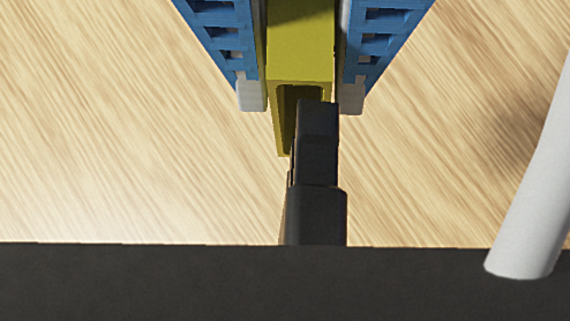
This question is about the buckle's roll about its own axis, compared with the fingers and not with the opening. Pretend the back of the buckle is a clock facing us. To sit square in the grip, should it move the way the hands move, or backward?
It should move backward, 6°.

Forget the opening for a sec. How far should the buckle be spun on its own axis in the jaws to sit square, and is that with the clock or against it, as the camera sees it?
6 degrees against the clock

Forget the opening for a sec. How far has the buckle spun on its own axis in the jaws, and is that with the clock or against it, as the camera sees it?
6 degrees with the clock

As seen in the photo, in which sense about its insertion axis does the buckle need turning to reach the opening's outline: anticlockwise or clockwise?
anticlockwise

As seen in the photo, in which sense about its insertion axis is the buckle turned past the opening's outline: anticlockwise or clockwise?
clockwise

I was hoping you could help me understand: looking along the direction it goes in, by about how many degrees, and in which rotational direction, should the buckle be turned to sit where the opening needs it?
6° counterclockwise

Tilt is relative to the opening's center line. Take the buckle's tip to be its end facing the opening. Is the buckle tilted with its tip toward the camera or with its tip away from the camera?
It's tilted 9° with its tip away from the camera.

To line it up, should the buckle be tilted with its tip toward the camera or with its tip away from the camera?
Tilt it 9° with its tip toward the camera.

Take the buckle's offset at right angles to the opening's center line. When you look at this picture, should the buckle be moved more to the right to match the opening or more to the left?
left

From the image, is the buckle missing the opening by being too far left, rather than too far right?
No
